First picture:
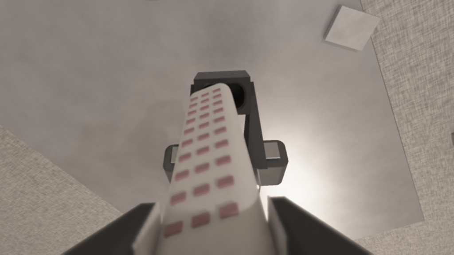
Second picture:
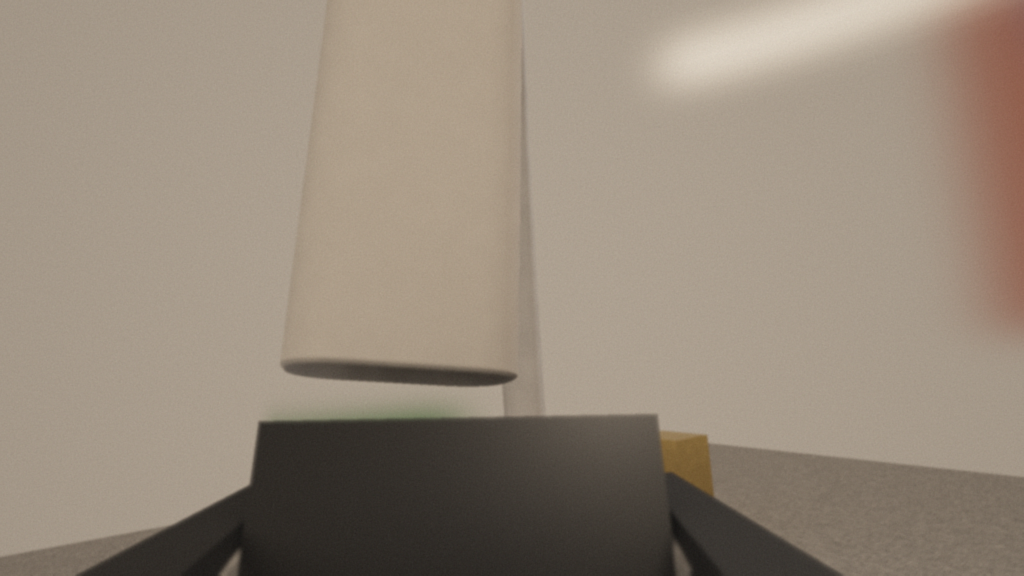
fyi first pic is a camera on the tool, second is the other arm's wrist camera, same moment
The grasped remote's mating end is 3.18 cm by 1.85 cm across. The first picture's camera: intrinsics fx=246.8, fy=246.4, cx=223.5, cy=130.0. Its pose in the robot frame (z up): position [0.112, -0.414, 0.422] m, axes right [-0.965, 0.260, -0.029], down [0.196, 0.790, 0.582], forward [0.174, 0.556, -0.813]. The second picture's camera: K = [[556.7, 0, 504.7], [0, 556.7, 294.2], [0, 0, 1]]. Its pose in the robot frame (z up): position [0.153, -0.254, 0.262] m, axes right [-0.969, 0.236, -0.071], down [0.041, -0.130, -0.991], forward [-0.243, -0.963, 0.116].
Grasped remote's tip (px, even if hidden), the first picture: [210, 99]
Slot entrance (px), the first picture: [222, 97]
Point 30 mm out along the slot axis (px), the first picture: [223, 107]
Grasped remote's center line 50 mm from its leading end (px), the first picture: [211, 128]
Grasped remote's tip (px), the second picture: [402, 376]
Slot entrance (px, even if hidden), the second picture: [466, 435]
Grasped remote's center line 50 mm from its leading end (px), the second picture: [423, 70]
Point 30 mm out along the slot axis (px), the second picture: [468, 233]
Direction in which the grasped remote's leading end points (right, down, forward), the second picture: [-0.02, 0.96, -0.28]
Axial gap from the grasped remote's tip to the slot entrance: 8.4 mm
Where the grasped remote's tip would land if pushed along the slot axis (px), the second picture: [399, 437]
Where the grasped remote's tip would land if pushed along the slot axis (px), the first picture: [211, 96]

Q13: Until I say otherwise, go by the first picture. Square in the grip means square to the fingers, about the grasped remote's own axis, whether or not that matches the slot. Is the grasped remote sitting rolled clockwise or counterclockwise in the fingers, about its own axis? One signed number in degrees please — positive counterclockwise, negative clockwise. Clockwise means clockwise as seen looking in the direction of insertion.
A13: 18

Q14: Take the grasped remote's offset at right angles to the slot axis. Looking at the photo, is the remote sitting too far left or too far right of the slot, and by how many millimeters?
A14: Too far left, 9.0 mm

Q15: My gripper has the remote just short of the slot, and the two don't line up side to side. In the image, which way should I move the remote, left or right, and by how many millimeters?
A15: Right, 9.0 mm

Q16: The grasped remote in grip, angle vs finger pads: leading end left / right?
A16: Left

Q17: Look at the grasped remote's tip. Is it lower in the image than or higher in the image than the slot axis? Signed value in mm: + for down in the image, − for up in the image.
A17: -0.5

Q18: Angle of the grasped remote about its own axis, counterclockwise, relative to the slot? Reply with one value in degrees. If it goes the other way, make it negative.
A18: 19

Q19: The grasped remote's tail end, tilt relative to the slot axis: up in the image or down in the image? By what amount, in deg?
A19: Down, 5°

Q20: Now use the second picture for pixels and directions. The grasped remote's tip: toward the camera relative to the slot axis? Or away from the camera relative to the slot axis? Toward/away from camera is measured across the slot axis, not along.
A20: Away

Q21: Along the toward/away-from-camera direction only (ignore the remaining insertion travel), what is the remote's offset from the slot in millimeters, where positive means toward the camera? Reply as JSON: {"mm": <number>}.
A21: {"mm": -1.9}

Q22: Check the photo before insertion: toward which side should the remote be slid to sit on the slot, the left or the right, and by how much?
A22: The right, 8.9 mm

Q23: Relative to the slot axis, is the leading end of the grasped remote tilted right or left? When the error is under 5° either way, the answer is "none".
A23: none
